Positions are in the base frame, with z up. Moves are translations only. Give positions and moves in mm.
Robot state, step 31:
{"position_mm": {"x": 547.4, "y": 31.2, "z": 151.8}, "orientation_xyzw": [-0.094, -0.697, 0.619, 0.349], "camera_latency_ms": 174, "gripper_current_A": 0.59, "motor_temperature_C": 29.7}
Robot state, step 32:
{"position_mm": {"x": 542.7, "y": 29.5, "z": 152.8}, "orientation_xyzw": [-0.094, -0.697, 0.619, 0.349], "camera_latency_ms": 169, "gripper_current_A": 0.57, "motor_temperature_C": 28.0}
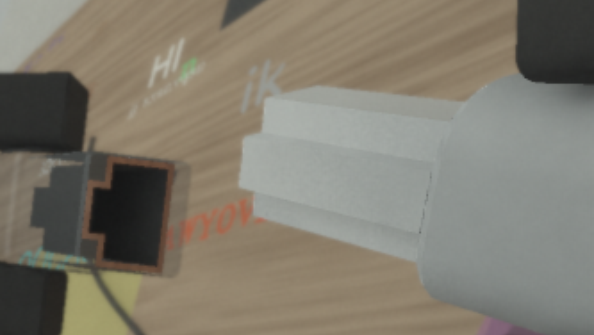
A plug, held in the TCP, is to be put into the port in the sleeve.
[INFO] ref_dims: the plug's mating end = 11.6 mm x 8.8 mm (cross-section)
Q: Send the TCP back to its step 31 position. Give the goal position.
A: {"x": 547.4, "y": 31.2, "z": 151.8}
